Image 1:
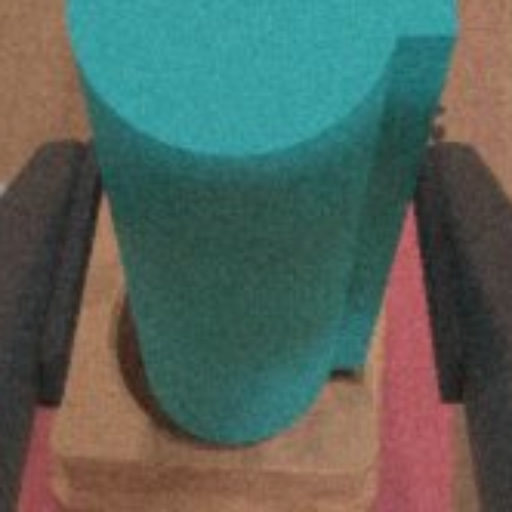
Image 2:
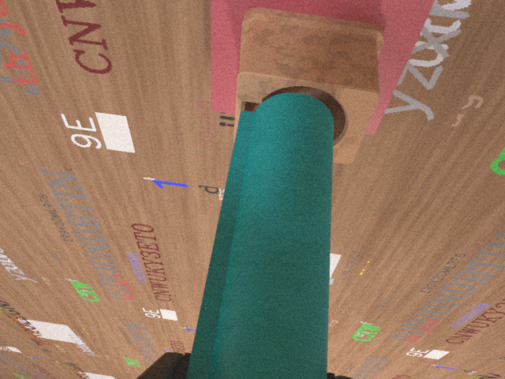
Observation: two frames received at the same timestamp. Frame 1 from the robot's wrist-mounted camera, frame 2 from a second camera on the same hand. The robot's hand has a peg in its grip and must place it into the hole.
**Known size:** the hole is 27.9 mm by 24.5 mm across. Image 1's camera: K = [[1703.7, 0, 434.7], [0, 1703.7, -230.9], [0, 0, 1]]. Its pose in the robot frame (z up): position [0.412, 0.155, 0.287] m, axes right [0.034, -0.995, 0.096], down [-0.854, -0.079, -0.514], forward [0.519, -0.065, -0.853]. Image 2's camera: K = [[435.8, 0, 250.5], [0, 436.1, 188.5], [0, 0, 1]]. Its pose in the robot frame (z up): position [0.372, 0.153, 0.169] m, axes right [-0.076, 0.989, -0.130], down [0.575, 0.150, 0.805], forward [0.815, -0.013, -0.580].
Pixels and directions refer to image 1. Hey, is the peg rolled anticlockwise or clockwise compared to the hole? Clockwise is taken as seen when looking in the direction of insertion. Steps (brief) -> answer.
Across its tip, its midline runs from x=128, y=344 to x=348, y=343
Matched to the hole, that would run from x=129, y=338 to x=348, y=350
So it's rolled about 3° anticlockwise
Final answer: anticlockwise
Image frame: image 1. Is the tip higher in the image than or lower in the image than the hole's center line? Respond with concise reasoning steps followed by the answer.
Tip at x=239, y=344, hole at x=223, y=331
Gap along the axis ≈ 2.3 mm
Pushed straight in, it lands at x=239, y=348
Its miss has a component of 16.7 px toward the bottom of the picture
Scale that way ≈ 8.94 px/mm
Offset = 16.7 / 8.94 = 1.9 mm
Final answer: lower
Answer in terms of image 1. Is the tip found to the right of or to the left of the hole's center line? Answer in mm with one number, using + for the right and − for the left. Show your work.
Tip at x=239, y=344, hole at x=223, y=331
Gap along the axis ≈ 2.3 mm
Pushed straight in, it lands at x=239, y=348
Its miss has a component of 17.1 px to the right
Scale that way ≈ 8.72 px/mm
Offset = 17.1 / 8.72 = 2.0 mm
Final answer: 2.0
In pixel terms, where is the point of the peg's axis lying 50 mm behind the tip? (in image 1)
x=238, y=216
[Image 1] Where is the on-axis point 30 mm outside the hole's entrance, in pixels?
x=220, y=262
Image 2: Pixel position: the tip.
x=293, y=123
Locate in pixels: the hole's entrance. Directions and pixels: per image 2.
x=300, y=123
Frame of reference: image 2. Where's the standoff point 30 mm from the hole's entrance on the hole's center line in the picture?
x=291, y=214
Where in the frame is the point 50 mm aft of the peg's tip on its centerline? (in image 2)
x=274, y=301
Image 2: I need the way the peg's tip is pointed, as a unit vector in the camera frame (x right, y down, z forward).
[0.13, -0.80, 0.58]
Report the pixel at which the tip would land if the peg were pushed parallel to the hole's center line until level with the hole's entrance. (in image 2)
x=293, y=117
